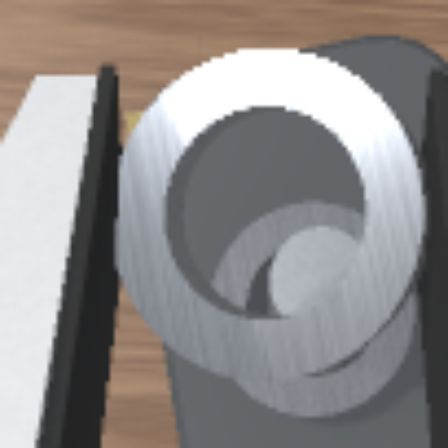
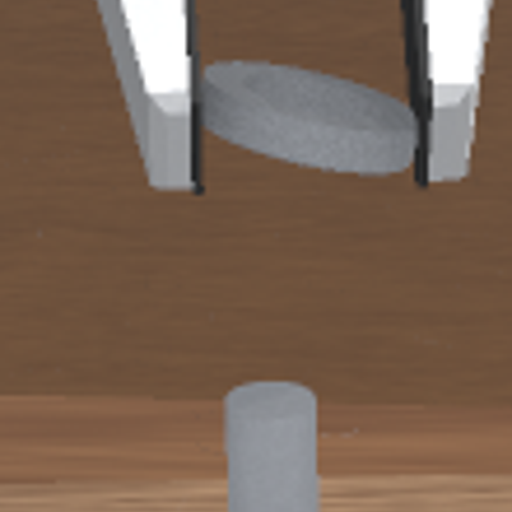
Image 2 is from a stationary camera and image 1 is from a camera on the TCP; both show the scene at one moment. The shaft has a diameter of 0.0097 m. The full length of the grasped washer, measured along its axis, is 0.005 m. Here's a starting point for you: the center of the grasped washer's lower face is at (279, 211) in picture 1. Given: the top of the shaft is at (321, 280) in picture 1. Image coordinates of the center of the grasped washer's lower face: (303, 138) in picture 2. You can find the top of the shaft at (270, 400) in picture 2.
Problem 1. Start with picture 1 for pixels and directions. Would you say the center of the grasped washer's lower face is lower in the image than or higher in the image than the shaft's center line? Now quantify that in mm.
2 mm higher

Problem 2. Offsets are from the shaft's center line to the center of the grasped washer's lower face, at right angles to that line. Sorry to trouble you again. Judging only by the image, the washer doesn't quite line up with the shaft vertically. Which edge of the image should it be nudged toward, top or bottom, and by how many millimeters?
Bottom, 2 mm

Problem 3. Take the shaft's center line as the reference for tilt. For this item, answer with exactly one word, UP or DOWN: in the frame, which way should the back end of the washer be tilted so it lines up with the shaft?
UP

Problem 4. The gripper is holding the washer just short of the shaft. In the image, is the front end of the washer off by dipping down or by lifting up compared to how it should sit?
up

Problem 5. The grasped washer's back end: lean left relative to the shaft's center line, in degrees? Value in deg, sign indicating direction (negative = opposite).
14

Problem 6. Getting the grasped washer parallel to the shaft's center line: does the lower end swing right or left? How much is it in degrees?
14 degrees left

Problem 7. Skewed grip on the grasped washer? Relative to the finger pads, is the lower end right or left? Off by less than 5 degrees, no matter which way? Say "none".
Right
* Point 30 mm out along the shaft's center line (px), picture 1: (336, 238)
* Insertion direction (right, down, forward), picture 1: [-0.07, 0.34, 0.94]
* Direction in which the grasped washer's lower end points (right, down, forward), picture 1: [0.17, 0.21, 0.96]
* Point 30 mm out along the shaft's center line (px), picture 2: (261, 135)
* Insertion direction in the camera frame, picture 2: [-0.02, 0.84, 0.54]
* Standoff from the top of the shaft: 30 mm
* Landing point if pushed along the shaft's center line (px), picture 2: (310, 406)
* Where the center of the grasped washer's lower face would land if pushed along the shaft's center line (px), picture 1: (276, 259)

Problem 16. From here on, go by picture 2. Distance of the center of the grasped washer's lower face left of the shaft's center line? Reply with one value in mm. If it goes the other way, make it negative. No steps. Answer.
-4

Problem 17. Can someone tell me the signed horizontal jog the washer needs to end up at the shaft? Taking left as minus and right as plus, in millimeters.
-4 mm

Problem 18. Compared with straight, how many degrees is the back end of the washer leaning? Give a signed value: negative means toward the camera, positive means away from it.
+8°

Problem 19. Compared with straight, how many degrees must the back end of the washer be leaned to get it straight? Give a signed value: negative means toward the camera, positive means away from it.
-8°
